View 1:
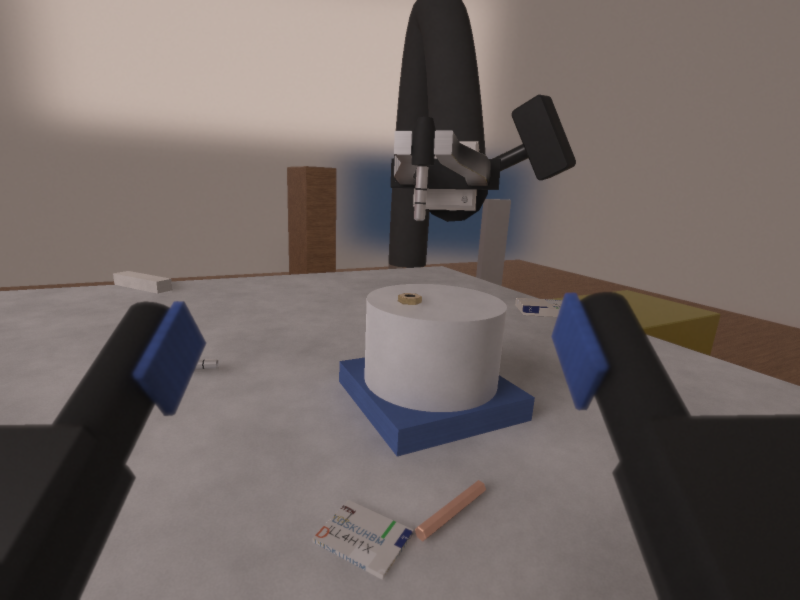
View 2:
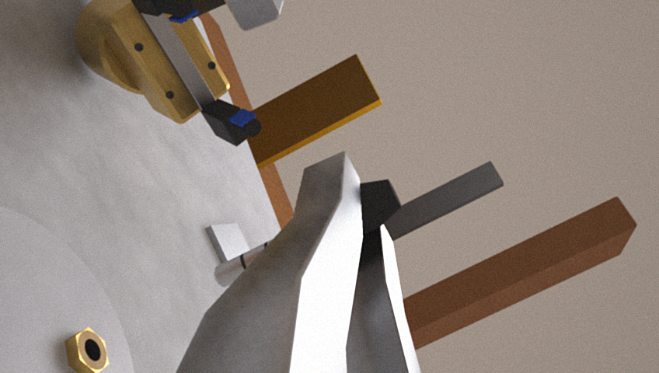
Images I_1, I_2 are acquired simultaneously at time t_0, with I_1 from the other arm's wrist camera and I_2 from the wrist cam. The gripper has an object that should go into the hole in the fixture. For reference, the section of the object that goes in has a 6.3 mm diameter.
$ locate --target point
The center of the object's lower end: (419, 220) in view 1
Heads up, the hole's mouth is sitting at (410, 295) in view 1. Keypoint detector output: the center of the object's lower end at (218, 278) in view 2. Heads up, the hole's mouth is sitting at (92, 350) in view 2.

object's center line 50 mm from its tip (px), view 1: (425, 126)
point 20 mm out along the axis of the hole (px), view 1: (411, 262)
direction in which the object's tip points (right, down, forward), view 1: [-0.05, 0.97, 0.23]
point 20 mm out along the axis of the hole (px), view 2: (150, 320)
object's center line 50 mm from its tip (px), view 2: (380, 199)
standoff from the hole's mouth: 44.3 mm
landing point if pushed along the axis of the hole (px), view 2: (85, 345)
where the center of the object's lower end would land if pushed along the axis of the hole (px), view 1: (414, 295)
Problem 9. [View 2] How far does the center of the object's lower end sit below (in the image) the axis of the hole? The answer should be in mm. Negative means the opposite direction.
-2.0
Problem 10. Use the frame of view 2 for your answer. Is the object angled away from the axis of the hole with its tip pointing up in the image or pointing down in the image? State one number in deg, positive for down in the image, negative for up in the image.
-1.2
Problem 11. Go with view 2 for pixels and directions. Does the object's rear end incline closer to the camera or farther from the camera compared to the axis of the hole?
closer
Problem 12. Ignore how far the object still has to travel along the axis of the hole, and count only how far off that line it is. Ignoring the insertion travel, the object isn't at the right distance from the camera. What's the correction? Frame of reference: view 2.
Move it farther from the camera.
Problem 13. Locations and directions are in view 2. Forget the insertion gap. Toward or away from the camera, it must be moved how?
Away from the camera
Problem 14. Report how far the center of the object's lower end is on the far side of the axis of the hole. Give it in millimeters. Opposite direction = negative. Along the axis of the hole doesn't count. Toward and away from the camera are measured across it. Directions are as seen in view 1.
0.5
